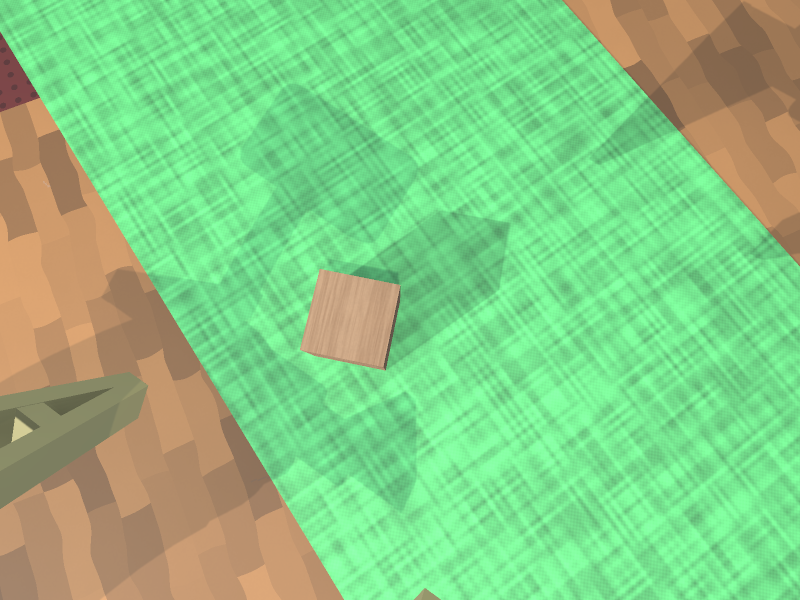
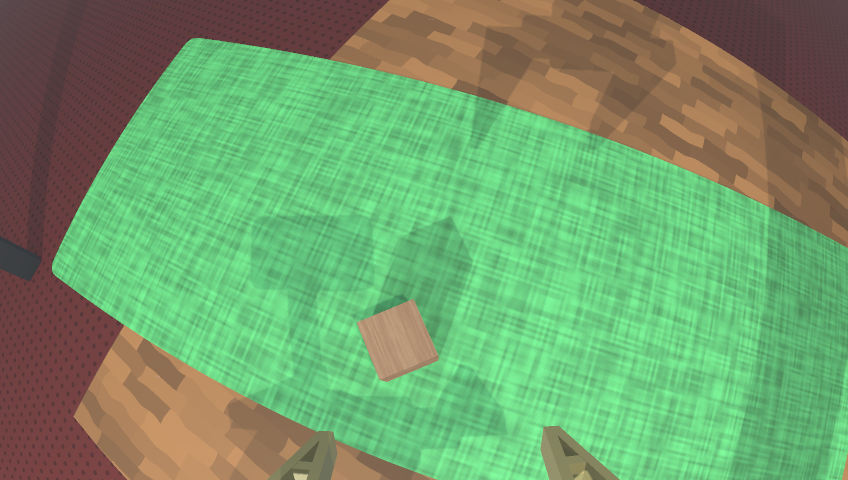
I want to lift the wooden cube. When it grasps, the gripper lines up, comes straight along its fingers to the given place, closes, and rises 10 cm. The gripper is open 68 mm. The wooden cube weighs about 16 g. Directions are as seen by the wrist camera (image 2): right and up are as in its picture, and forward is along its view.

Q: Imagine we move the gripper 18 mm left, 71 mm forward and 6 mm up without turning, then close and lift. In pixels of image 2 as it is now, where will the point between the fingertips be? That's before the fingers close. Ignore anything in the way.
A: [395, 366]

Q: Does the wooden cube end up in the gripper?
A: No
